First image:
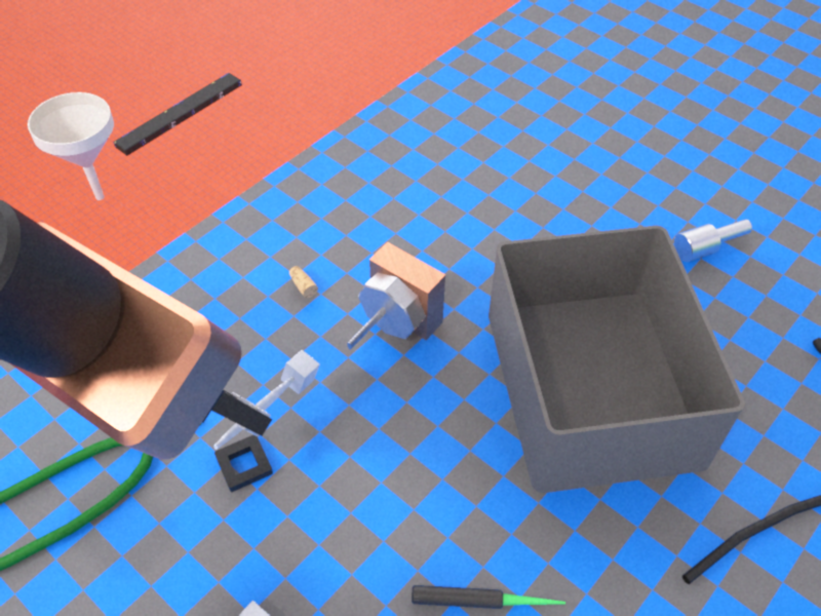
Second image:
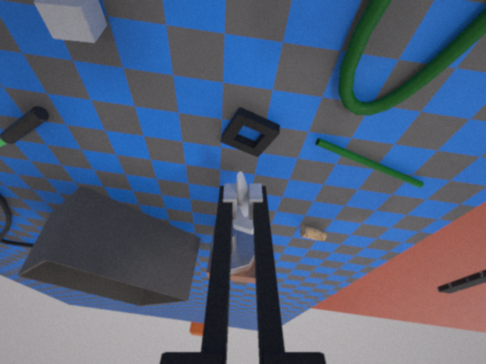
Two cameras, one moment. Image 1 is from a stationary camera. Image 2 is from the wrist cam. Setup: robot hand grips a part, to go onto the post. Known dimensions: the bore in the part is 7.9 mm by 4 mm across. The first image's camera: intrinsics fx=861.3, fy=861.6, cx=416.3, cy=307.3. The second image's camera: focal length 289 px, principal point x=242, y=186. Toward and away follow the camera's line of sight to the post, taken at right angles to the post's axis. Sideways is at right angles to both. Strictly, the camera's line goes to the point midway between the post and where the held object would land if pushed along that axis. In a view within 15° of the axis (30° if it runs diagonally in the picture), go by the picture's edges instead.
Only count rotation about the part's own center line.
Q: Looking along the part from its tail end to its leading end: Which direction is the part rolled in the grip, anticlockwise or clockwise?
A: clockwise
